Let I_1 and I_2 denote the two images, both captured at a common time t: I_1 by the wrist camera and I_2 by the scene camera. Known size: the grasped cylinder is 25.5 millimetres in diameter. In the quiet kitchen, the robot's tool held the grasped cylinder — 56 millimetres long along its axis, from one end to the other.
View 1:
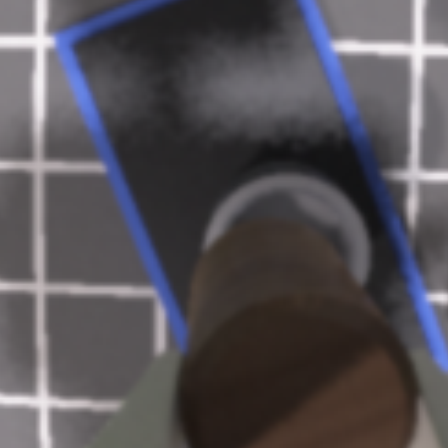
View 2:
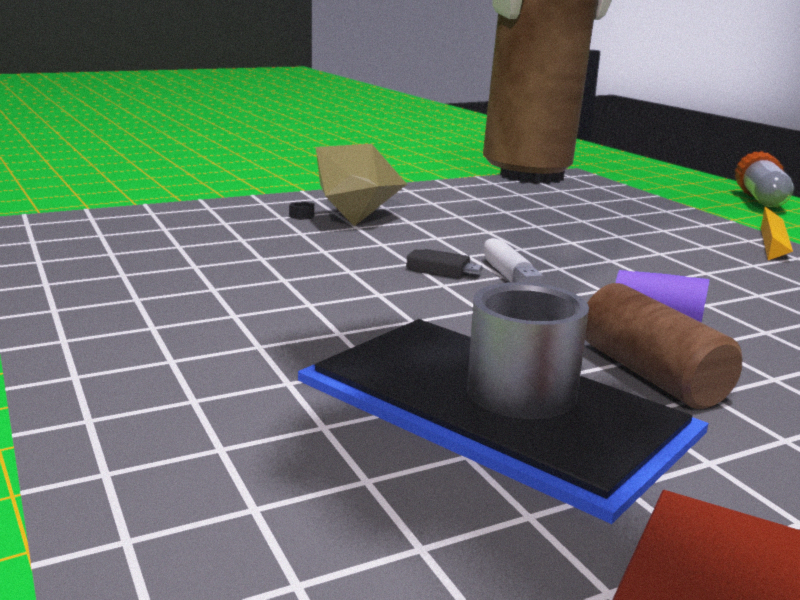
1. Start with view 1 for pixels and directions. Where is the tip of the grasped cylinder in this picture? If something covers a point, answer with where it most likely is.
(269, 292)

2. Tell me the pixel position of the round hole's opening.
(287, 257)

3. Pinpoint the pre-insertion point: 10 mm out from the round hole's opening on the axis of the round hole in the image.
(288, 266)

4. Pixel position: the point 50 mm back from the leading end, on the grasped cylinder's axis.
(298, 398)

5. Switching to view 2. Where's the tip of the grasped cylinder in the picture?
(526, 165)

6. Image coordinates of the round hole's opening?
(530, 302)

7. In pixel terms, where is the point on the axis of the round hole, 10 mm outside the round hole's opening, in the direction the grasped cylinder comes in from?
(533, 270)

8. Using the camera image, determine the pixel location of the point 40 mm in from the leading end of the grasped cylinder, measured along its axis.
(545, 16)

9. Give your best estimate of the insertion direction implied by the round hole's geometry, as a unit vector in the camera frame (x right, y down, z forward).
[-0.04, 0.93, 0.37]

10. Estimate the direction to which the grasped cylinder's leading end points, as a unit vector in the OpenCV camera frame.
[-0.08, 0.93, 0.35]

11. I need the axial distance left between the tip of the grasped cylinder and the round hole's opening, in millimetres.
41.7 mm

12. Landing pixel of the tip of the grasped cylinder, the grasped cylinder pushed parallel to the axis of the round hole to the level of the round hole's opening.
(514, 301)

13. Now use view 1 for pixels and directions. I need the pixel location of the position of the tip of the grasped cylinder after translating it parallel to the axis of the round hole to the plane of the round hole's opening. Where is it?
(266, 246)

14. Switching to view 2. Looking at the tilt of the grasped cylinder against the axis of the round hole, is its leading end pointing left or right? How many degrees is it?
Left, 2.1°

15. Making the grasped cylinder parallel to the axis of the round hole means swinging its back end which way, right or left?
Left
